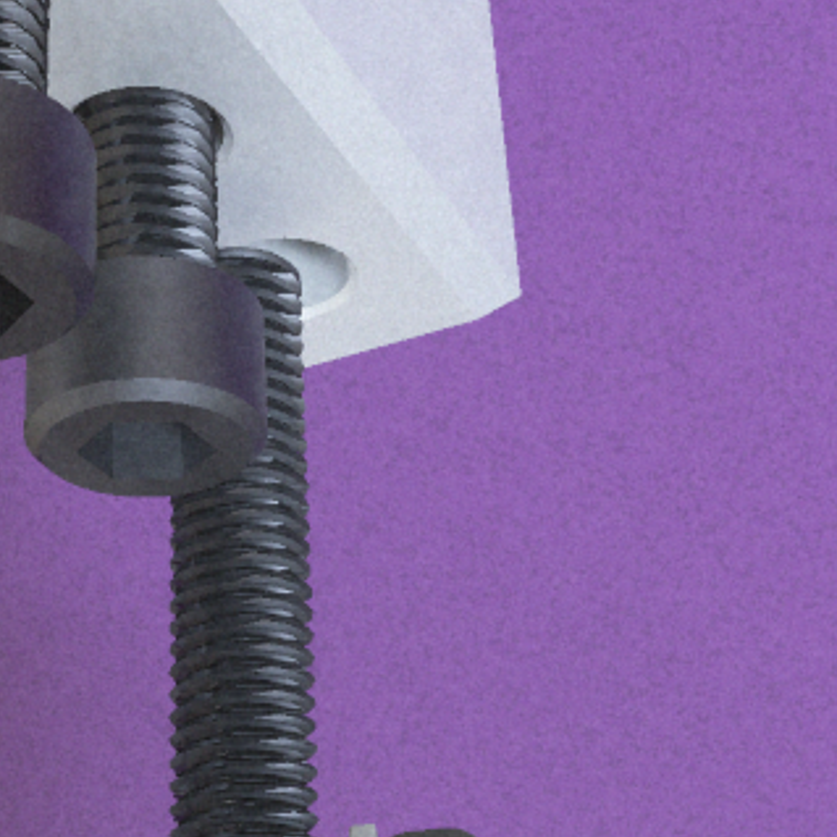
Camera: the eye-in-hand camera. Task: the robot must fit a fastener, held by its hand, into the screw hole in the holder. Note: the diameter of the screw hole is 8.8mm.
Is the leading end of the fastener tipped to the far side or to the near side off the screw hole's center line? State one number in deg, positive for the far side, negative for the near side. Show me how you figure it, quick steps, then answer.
If it were straight, the fastener would be seen about 58° from end-on
It's seen about 60° from end-on
Its rear end leans 60 - 58 = 2° to the far side, so its leading end points to the near side
Answer: -2
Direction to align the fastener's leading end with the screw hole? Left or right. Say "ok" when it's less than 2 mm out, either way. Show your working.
Leading end at (236, 278), screw hole at (280, 281)
Gap along the axis ≈ 2.9 mm
Pushed straight in, it lands at (235, 237)
Its miss has a component of 44.2 px left
Scale that way ≈ 16.27 px/mm
Offset = 44.2 / 16.27 = 2.7 mm
Answer: Right
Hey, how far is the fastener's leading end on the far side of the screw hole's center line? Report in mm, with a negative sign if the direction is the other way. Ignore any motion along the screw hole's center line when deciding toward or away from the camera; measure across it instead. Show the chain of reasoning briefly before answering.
Leading end at (236, 278), screw hole at (280, 281)
Gap along the axis ≈ 2.9 mm
Pushed straight in, it lands at (235, 237)
Its miss has a component of 46.0 px to the near side
Scale that way ≈ 8.89 px/mm
Offset = 46.0 / 8.89 = 5.2 mm
Answer: -5.2
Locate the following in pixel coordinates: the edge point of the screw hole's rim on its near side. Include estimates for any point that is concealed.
(280, 242)
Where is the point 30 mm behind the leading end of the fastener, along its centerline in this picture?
(243, 769)
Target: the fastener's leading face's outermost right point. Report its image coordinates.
(300, 276)
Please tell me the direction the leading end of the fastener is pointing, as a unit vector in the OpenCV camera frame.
[-0.04, -0.91, 0.41]
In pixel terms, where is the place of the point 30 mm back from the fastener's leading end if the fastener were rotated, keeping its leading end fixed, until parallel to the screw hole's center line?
(251, 762)
